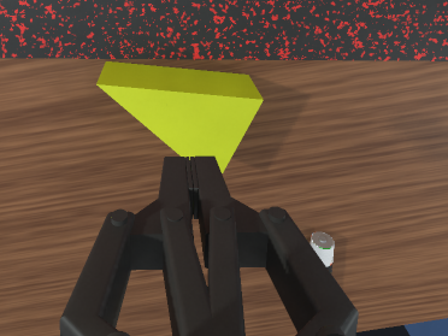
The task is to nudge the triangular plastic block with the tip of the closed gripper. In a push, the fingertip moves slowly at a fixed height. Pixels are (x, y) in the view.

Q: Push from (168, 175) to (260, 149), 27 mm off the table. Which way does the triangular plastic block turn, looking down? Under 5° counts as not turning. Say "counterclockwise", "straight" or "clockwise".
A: counterclockwise
